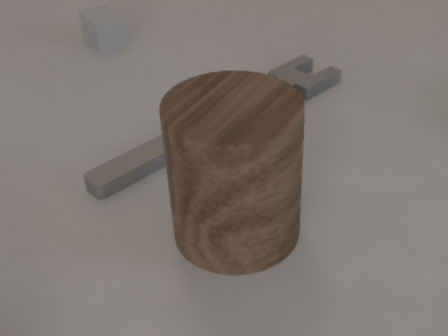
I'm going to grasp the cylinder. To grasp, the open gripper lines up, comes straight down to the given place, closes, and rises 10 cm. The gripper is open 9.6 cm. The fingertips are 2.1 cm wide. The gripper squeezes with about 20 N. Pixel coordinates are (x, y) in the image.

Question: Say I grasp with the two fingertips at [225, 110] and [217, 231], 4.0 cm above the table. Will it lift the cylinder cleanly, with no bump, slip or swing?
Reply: Yes.
